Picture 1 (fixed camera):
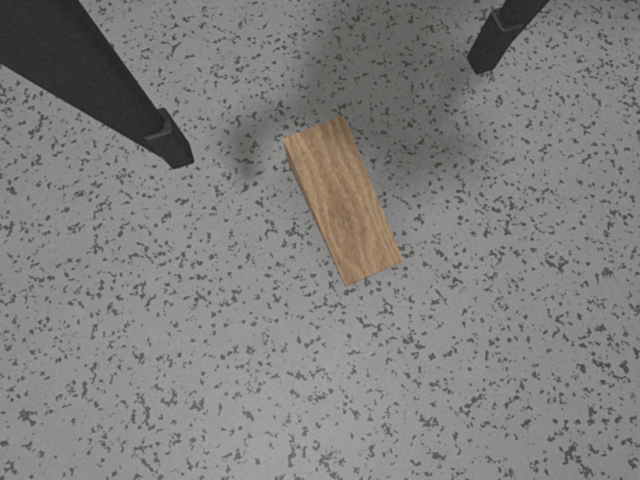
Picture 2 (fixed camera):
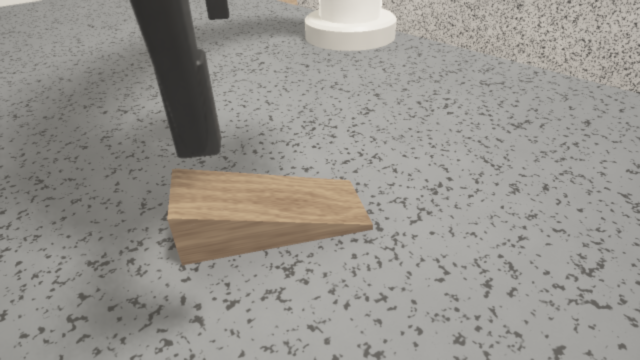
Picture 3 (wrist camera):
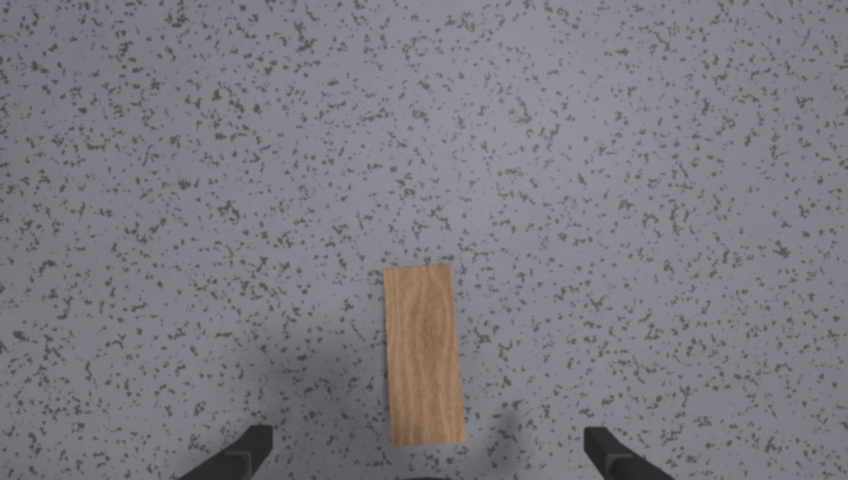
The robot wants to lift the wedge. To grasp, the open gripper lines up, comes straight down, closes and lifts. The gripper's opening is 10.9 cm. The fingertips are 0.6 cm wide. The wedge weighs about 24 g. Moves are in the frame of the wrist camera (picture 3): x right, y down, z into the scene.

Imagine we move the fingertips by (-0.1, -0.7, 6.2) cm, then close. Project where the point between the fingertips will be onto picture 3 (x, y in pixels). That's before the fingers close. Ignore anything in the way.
(424, 369)

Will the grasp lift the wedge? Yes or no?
Yes

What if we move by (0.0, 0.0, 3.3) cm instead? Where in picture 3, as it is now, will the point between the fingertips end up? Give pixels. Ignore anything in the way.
(427, 404)
